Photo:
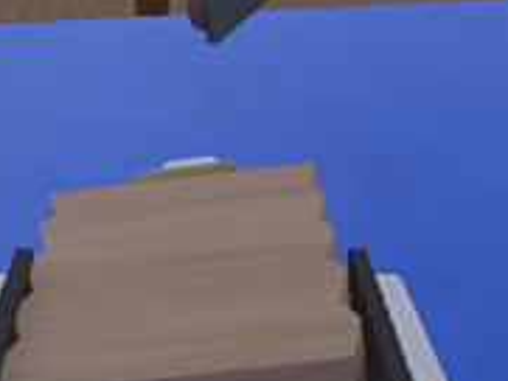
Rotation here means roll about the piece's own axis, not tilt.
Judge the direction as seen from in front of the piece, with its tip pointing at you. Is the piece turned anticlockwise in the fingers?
No

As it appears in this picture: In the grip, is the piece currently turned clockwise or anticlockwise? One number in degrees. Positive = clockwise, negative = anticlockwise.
-7

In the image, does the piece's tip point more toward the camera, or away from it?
Away
